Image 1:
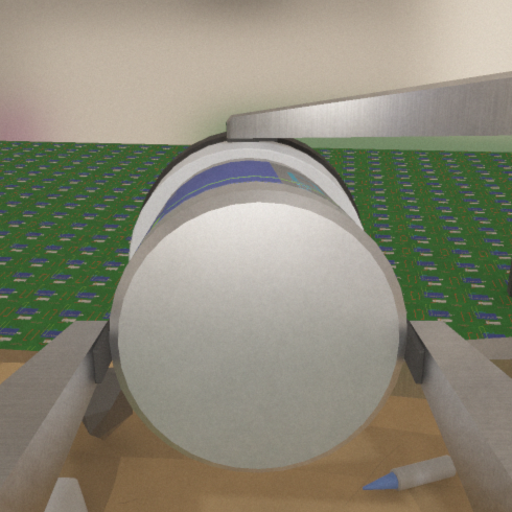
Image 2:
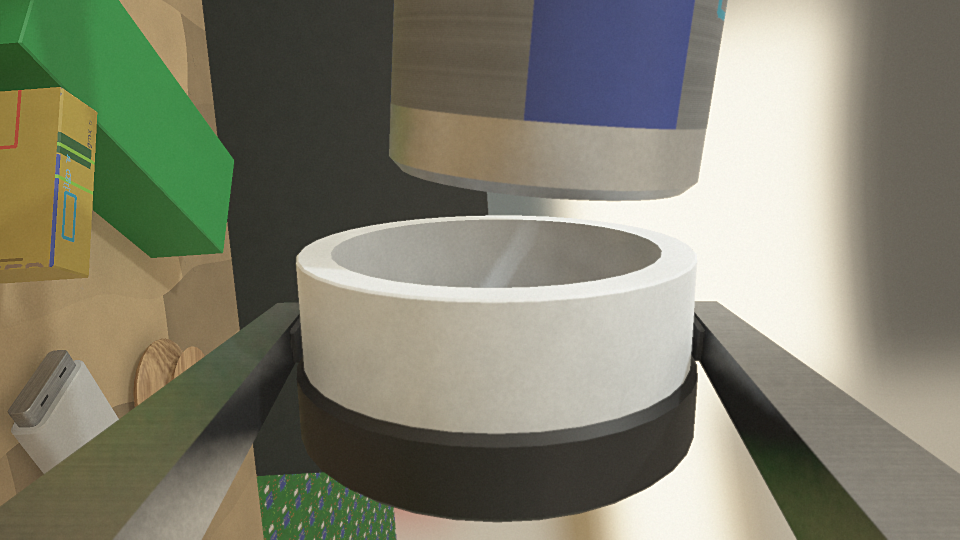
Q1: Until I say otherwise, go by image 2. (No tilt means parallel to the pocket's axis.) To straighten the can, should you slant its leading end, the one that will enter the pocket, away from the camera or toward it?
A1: toward
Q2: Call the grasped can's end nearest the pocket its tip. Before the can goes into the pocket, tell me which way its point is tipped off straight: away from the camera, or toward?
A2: Away
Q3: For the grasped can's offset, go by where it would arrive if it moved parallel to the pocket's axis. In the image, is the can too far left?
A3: No
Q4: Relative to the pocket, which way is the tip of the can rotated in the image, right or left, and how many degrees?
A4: Left, 5 degrees
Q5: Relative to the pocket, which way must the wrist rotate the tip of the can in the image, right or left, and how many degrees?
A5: Right, 5 degrees
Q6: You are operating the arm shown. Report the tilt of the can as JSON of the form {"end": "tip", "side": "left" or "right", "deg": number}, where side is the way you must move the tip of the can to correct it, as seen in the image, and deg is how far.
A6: {"end": "tip", "side": "right", "deg": 5}
